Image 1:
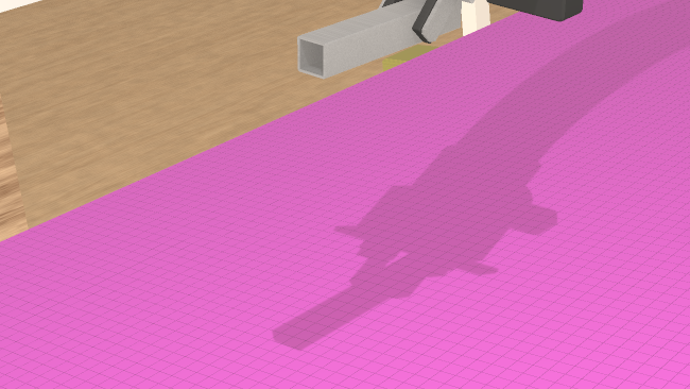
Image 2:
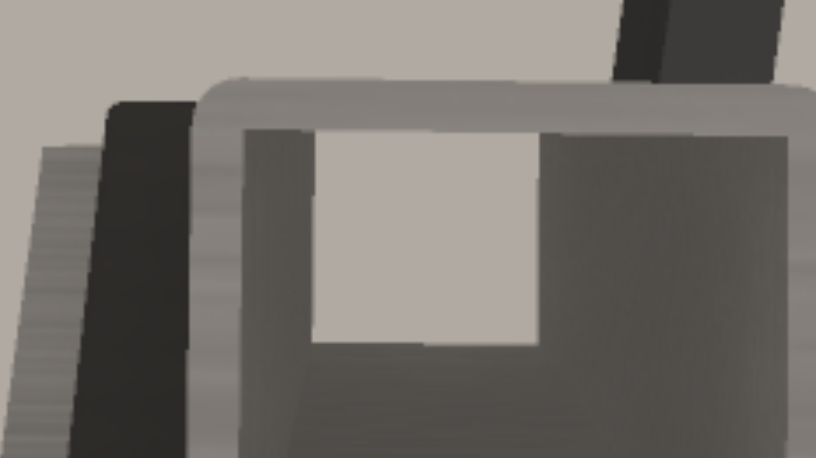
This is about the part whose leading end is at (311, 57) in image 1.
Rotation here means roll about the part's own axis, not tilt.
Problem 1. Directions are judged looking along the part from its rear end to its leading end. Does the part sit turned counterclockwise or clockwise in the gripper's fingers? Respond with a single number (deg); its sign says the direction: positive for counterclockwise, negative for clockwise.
0.0
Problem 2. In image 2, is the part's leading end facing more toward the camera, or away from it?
Away
